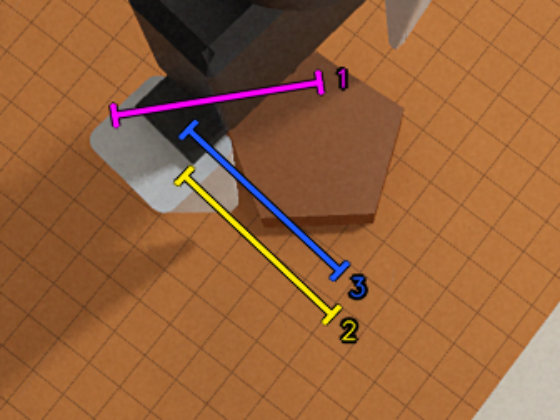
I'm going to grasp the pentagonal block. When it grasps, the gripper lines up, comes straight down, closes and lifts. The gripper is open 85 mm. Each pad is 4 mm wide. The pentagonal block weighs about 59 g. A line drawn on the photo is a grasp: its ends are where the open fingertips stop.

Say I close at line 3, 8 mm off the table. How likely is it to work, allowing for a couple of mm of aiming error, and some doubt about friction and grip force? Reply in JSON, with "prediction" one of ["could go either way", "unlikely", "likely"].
{"prediction": "unlikely"}
